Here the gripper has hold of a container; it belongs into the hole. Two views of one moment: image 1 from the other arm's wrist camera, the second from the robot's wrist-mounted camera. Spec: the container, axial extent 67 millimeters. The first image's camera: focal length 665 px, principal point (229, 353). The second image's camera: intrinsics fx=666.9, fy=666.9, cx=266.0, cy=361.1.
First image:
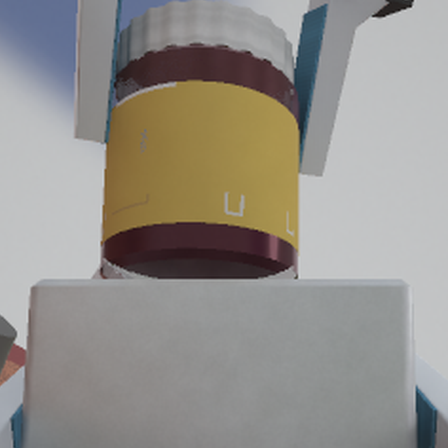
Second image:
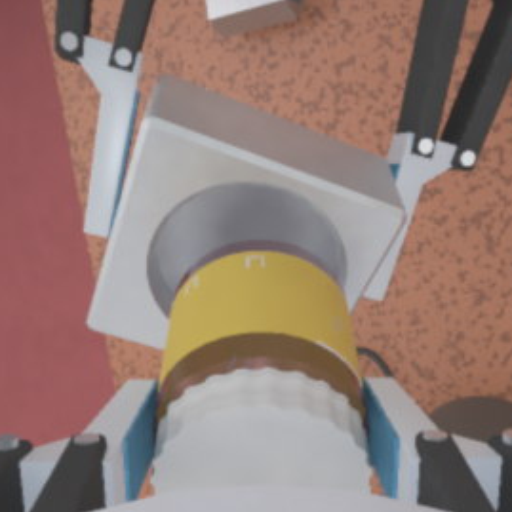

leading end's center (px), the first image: (199, 286)
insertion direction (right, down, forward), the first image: [-0.02, 0.99, -0.16]
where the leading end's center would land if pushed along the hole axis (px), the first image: (198, 319)
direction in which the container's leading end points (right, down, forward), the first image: [-0.02, 0.99, -0.16]
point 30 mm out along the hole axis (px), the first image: (222, 204)
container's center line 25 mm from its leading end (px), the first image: (201, 198)
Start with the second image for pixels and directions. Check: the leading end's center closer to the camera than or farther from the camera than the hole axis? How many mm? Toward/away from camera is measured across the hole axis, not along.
7.5 mm farther
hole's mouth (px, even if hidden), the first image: (220, 315)
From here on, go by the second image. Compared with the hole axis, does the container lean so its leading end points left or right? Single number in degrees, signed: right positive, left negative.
0
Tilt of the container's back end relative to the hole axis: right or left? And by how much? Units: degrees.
0°
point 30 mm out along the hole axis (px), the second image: (246, 335)
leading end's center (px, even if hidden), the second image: (260, 312)
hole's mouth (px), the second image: (247, 275)
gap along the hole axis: 9.2 mm
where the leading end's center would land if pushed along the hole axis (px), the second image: (259, 295)
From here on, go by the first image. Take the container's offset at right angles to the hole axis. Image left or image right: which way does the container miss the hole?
Image left
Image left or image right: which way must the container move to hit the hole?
Image right
